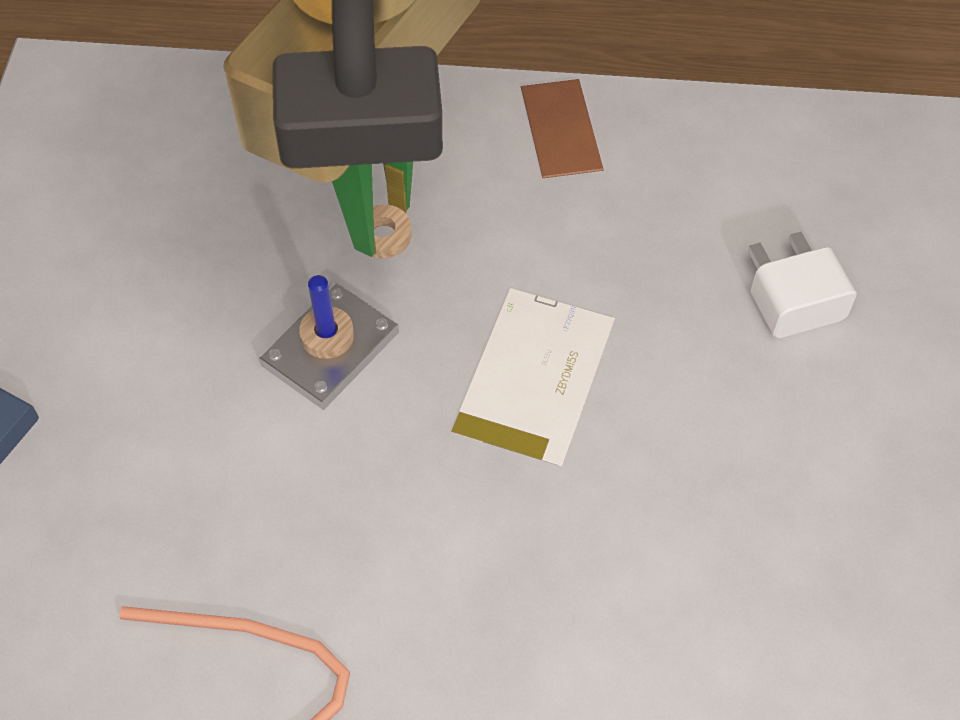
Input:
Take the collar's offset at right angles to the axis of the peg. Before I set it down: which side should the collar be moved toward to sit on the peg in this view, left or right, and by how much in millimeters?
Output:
Left, 32.5 millimeters
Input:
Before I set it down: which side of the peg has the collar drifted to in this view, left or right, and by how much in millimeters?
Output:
Right, 32.5 millimeters
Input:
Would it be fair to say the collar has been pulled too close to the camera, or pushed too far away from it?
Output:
pushed
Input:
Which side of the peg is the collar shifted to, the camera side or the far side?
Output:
The far side, 18.4 mm.
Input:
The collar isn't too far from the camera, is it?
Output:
Yes, it is.
